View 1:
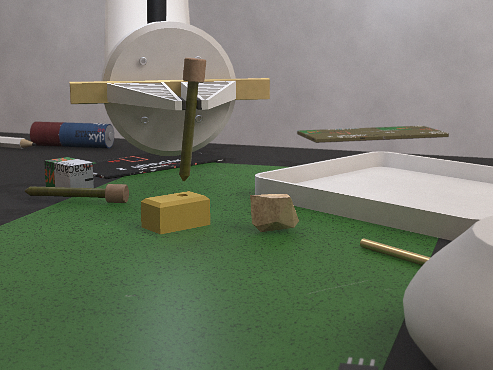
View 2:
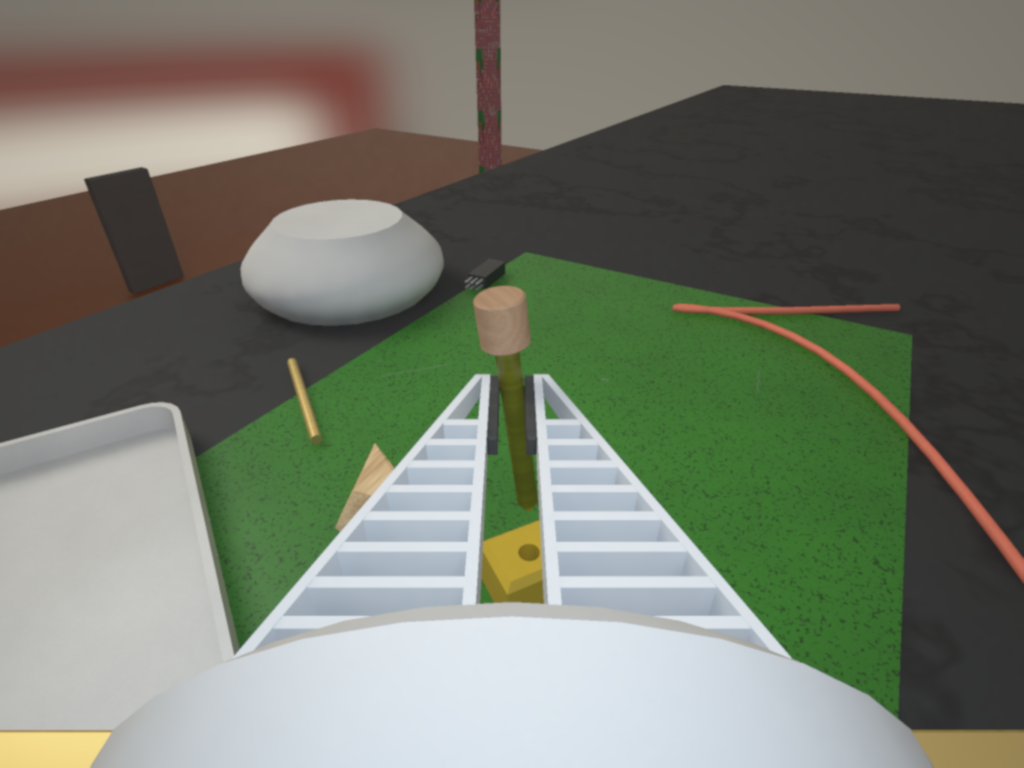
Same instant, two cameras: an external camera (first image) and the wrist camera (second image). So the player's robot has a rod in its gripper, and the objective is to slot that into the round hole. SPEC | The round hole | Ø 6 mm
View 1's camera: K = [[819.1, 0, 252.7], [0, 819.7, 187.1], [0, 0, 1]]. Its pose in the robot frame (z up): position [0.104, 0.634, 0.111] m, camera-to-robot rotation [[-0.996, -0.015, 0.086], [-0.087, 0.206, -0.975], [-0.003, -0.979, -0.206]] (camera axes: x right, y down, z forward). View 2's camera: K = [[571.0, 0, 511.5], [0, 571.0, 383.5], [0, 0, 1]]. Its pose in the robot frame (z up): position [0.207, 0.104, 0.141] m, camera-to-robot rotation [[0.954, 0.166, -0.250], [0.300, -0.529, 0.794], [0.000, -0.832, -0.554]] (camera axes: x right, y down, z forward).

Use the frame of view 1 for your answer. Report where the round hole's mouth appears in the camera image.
[182, 195]
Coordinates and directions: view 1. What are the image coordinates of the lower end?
[183, 181]
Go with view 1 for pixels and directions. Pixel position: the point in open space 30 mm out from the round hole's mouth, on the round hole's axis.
[181, 140]
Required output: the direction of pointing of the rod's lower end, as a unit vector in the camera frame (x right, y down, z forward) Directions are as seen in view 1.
[-0.11, 0.98, 0.18]
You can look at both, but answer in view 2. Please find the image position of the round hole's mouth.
[529, 552]
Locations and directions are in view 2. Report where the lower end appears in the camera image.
[528, 509]
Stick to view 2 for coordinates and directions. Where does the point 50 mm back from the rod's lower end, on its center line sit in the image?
[507, 354]
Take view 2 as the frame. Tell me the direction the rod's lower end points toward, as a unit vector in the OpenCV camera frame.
[0.11, 0.83, 0.55]
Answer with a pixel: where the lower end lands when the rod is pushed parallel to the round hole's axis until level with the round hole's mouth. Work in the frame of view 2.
[528, 532]
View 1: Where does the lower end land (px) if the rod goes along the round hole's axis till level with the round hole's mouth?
[184, 198]
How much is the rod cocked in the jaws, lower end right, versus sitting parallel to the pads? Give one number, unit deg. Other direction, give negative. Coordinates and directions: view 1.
-7
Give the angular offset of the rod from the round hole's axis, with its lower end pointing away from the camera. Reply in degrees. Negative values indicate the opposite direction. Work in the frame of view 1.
-1
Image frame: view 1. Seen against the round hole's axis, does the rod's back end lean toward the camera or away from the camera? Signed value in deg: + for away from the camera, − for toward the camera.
+1
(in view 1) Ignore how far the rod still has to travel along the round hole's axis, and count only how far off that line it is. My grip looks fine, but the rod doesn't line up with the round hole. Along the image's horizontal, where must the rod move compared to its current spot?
To the left of it.
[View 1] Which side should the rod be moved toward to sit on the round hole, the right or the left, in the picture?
left
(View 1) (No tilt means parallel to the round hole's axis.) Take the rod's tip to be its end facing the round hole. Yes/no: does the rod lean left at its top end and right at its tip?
no
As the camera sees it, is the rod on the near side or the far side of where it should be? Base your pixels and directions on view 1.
the near side
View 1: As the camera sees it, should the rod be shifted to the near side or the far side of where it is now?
the far side
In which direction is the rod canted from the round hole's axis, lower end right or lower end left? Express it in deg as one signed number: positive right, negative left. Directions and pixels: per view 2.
+7
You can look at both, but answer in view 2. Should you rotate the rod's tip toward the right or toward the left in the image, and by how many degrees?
Toward the left, 7°
